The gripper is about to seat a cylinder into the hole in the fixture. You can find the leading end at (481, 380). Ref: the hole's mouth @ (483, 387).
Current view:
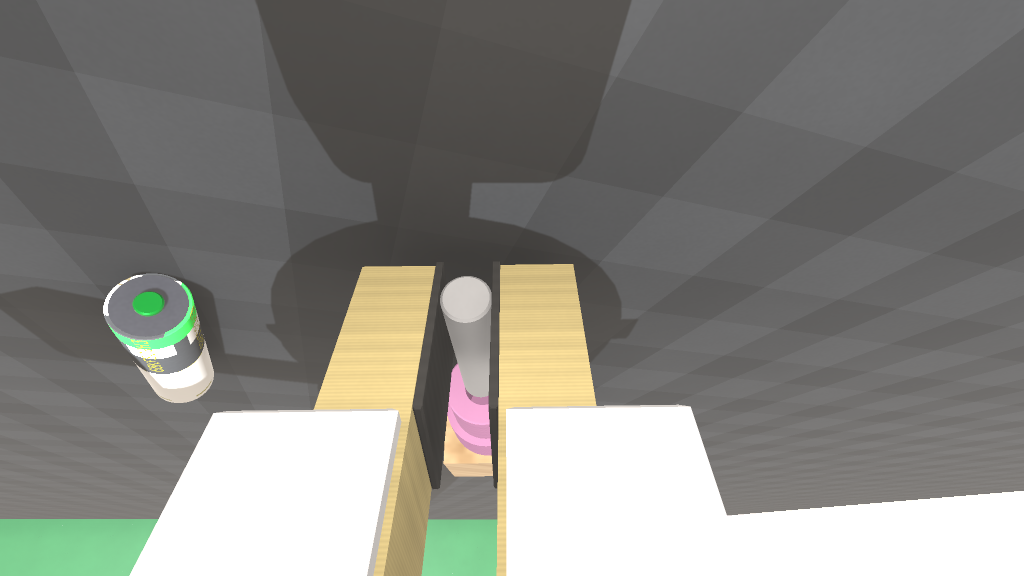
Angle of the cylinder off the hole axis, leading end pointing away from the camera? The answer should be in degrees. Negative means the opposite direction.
0
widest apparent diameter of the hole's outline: 36 px
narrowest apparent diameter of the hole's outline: 35 px
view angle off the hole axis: 16°
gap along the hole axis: 5.6 mm
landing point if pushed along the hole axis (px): (482, 387)
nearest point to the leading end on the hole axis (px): (481, 380)
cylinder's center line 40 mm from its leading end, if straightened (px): (468, 311)
